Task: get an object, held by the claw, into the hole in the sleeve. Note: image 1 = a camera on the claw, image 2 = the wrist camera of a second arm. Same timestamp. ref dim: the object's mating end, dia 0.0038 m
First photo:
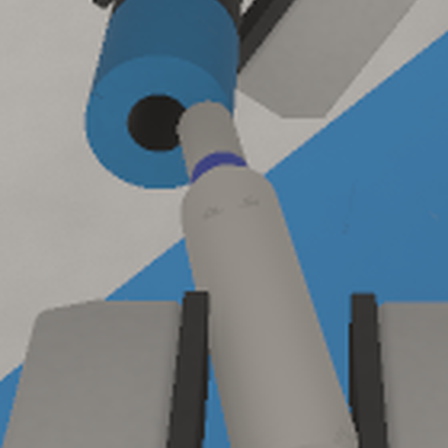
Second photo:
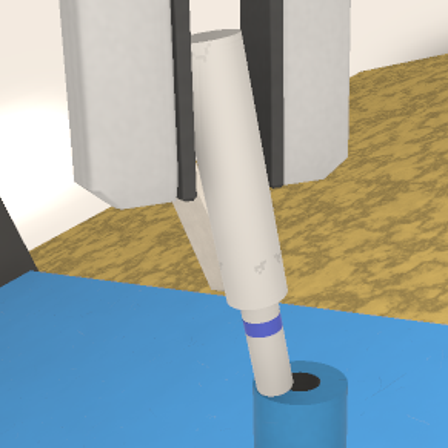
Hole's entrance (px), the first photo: (158, 123)
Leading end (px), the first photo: (205, 125)
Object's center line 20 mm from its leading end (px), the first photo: (253, 299)
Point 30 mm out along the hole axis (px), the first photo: (109, 420)
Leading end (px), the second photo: (275, 386)
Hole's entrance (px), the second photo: (300, 381)
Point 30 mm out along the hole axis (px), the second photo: (300, 95)
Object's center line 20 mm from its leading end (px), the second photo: (240, 207)
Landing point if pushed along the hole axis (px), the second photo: (275, 390)
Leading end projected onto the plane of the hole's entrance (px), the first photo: (205, 122)
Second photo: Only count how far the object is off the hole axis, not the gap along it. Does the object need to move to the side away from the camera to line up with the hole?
Yes
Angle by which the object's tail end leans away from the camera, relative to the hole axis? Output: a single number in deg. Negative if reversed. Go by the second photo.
-6
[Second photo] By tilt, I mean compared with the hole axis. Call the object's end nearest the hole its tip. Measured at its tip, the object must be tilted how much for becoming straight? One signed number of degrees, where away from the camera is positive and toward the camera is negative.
-6°
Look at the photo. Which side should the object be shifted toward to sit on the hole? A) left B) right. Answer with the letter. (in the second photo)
B
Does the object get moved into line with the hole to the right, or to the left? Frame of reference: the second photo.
right
